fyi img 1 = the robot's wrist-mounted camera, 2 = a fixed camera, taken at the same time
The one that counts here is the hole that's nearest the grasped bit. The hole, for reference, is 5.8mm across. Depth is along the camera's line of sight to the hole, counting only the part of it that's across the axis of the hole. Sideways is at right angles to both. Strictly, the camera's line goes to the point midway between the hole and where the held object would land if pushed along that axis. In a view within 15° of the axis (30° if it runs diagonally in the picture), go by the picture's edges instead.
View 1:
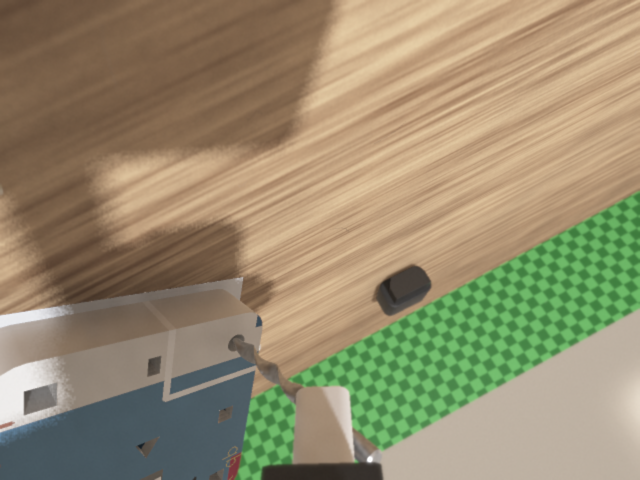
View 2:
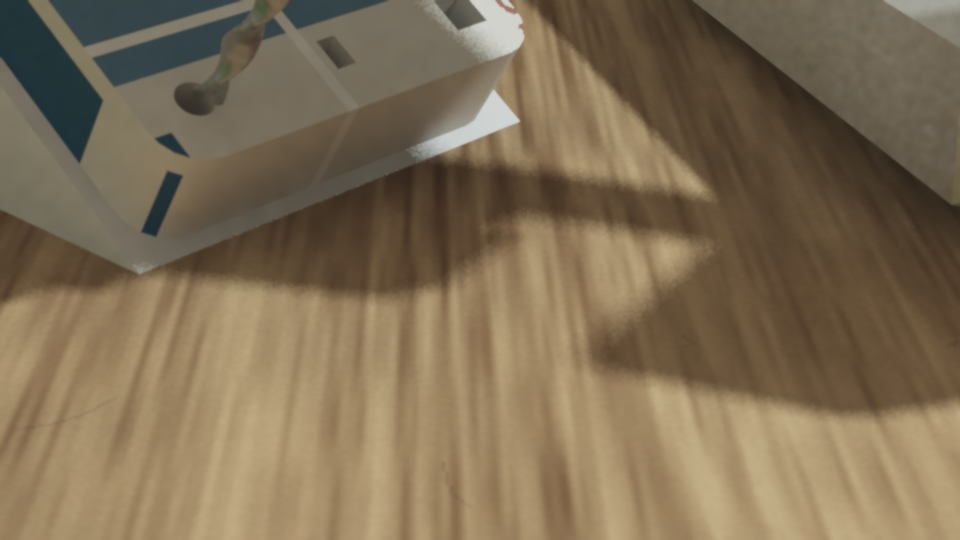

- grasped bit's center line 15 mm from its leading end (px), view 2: (252, 25)
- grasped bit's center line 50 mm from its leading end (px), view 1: (357, 445)
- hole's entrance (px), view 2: (194, 98)
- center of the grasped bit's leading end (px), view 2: (207, 96)
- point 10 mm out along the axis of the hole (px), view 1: (255, 360)
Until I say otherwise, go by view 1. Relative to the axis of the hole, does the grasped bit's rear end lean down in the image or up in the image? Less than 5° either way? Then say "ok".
ok
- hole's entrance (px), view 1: (236, 342)
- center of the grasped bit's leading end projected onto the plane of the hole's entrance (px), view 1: (235, 339)
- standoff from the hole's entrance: 1.6 mm
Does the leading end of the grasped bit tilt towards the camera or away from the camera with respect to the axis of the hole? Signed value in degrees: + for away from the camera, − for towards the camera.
6
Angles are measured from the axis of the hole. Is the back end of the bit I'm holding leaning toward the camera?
Yes.
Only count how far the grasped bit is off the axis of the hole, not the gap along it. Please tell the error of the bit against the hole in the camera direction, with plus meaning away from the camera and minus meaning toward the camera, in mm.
-1.4 mm
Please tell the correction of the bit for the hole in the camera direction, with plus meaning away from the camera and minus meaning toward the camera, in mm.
+1.4 mm
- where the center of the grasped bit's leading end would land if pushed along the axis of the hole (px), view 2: (204, 104)
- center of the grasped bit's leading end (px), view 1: (237, 342)
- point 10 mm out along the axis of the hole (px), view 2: (216, 48)
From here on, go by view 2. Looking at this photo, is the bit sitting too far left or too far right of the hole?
It's sitting too far right.
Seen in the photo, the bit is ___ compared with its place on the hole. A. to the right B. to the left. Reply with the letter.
A
